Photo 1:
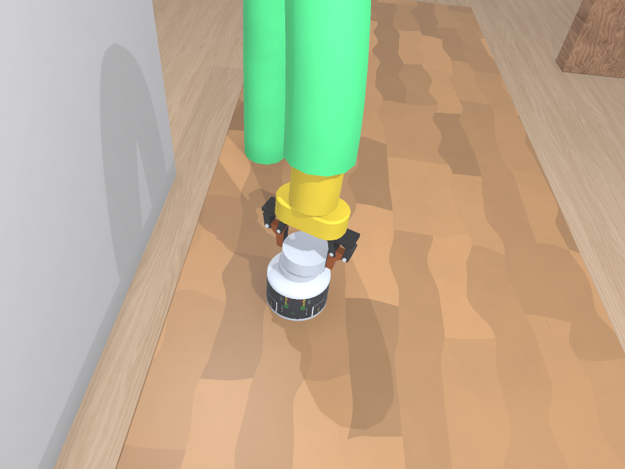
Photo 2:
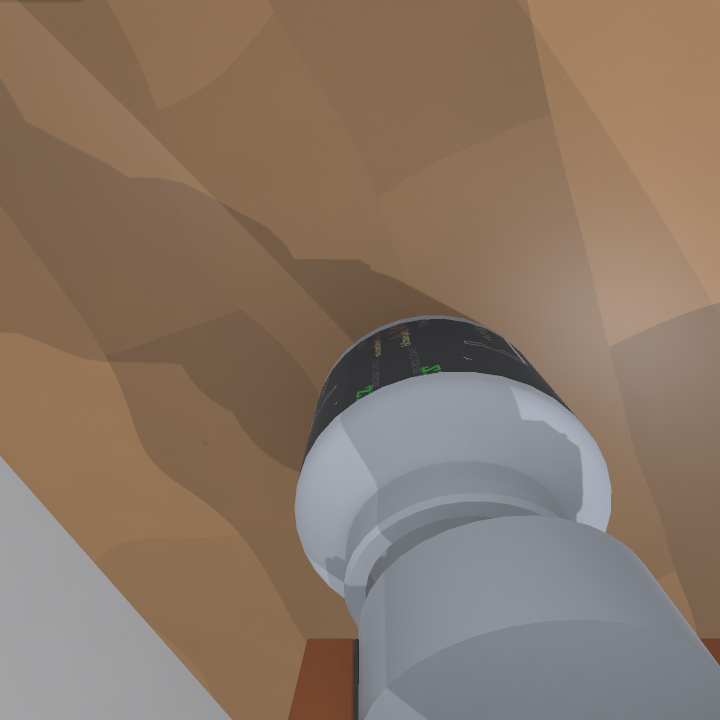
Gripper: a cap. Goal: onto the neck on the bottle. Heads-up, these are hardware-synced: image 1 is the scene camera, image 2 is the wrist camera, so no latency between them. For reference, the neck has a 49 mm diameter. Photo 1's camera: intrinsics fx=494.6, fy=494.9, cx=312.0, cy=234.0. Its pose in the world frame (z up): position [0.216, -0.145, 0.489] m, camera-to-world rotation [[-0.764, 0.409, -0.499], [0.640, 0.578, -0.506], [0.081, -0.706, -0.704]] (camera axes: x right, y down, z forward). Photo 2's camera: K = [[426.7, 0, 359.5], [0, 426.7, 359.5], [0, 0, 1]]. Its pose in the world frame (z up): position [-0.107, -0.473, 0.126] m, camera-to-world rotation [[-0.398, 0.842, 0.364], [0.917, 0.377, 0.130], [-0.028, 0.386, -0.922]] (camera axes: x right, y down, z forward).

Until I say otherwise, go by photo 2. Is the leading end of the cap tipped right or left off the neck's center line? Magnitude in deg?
2° left
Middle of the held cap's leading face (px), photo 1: (304, 258)
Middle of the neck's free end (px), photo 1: (300, 260)
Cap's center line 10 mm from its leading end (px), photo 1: (305, 252)
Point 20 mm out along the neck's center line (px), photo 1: (301, 248)
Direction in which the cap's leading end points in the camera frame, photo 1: [-0.11, 0.69, 0.71]
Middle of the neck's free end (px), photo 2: (467, 595)
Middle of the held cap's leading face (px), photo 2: (504, 628)
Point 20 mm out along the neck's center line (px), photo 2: (493, 711)
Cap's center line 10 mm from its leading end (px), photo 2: (523, 688)
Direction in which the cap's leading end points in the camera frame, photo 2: [0.00, -0.39, 0.92]
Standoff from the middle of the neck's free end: 7 mm
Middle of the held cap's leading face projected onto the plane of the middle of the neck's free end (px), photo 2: (495, 596)
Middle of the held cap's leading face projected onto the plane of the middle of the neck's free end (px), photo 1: (304, 262)
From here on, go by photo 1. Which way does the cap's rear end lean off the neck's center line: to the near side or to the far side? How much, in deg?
1° to the near side
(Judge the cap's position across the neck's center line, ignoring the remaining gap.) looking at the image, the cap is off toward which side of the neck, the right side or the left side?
the right side
